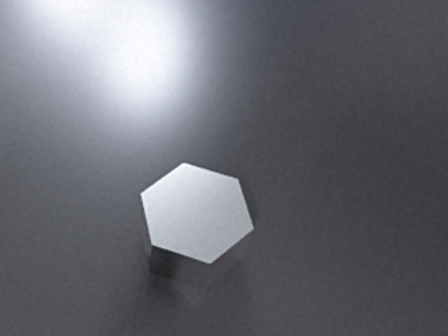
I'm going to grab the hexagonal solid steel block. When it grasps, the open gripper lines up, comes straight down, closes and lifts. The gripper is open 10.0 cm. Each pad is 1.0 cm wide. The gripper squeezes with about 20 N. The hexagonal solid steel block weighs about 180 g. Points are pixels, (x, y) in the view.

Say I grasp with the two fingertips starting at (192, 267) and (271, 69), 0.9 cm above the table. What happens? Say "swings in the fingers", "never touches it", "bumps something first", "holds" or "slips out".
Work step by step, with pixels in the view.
Way in: a finger hits the hexagonal solid steel block at (210, 256).
Answer: bumps something first
